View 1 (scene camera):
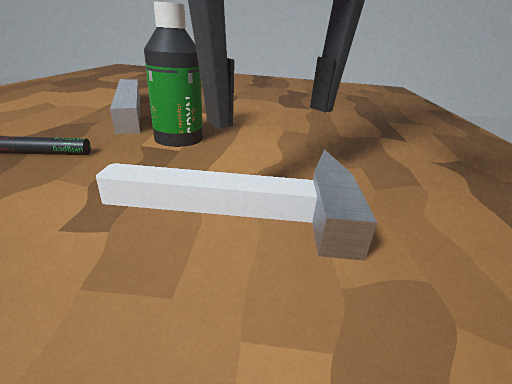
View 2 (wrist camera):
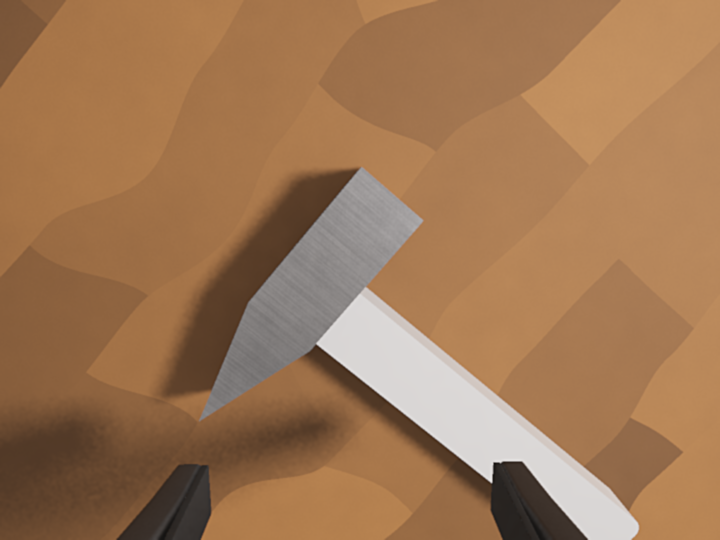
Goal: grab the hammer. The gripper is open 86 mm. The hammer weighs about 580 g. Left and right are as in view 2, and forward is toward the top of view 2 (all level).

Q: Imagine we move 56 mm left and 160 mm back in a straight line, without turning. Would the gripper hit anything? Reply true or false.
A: true
